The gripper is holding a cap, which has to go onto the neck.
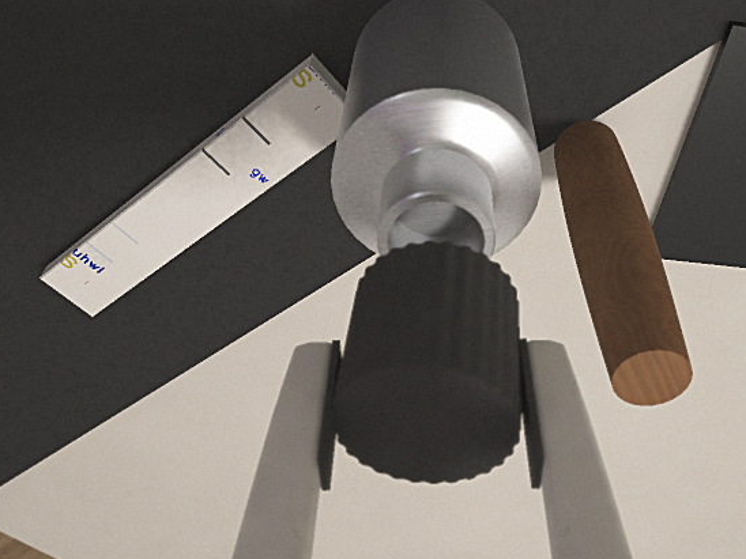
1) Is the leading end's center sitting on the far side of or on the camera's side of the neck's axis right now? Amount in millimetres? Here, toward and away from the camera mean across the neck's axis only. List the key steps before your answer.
Leading end at (436, 304), neck at (436, 242)
Gap along the axis ≈ 30.5 mm
Pushed straight on, it lands at (436, 219)
Its miss has a component of 23.8 px towards the camera
Scale that way ≈ 3.52 px/mm
Offset = 23.8 / 3.52 = 6.8 mm
Answer: 6.8 mm to the camera's side
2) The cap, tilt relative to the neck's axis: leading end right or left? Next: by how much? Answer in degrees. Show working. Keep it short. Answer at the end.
Leading end at (436, 304)
30 mm back along its center line: (425, 422)
If it were straight, that would be at (436, 418)
The difference has a component of 10.9 px left
At about 5.8 px/mm, that's 10.9 / 5.8 = 1.9 mm
Its rear end leans asin(1.9 / 30) = 4° that way, so its leading end points right
Answer: 4° right
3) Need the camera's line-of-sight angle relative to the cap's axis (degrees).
43
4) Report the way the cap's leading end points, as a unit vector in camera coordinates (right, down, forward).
[0.08, -0.67, 0.74]
